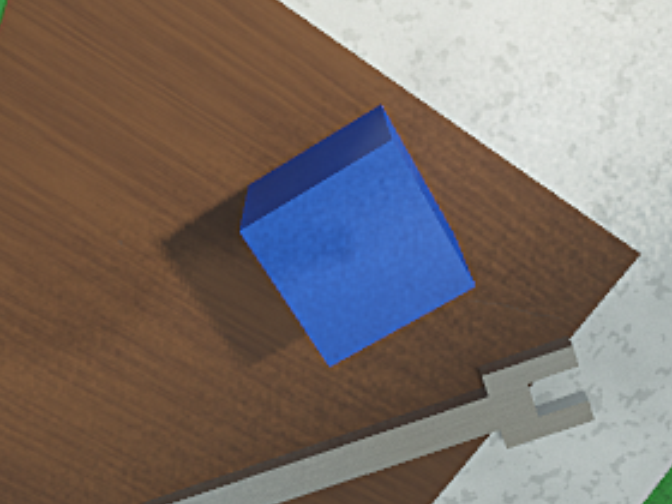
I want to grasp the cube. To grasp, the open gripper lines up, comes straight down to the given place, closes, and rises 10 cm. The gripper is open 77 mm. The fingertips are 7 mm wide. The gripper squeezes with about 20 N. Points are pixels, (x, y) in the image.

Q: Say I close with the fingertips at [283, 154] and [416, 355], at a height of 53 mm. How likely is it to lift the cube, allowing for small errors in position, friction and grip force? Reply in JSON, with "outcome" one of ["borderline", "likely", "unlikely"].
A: {"outcome": "borderline"}
